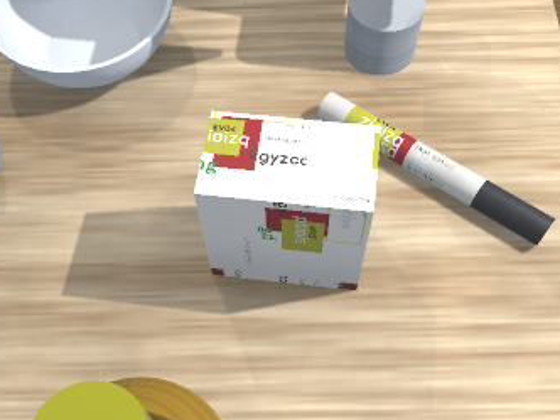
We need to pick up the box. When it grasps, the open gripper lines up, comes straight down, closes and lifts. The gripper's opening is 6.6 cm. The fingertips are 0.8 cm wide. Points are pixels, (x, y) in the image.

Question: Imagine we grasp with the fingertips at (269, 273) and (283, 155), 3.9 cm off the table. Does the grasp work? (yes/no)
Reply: yes
